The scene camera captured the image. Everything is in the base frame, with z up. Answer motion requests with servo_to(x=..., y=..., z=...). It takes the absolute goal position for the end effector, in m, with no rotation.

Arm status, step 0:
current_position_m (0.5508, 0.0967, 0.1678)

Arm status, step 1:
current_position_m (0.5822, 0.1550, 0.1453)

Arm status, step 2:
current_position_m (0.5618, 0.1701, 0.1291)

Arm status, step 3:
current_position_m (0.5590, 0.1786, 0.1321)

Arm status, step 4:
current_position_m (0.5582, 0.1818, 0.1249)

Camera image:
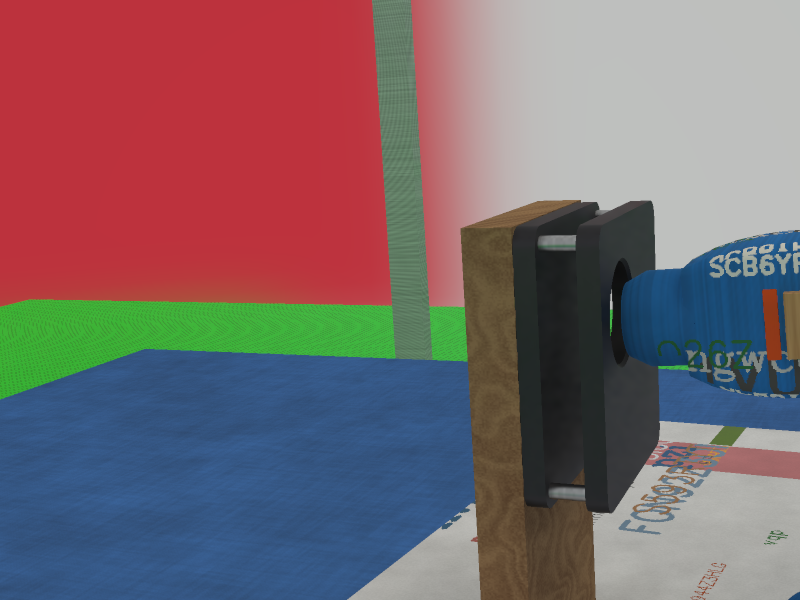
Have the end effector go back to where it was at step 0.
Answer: servo_to(x=0.5508, y=0.0967, z=0.1678)
